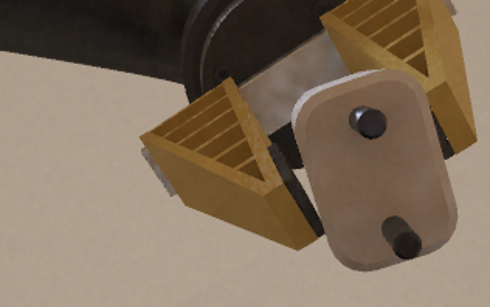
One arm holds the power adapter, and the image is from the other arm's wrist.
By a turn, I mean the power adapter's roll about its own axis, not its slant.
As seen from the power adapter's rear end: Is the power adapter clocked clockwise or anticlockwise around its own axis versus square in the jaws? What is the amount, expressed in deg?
14 degrees anticlockwise
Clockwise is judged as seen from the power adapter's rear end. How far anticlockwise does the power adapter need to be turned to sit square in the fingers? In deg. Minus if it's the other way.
-14
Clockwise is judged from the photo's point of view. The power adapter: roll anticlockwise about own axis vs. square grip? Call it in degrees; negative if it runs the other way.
-14
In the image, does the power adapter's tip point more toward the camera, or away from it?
Toward
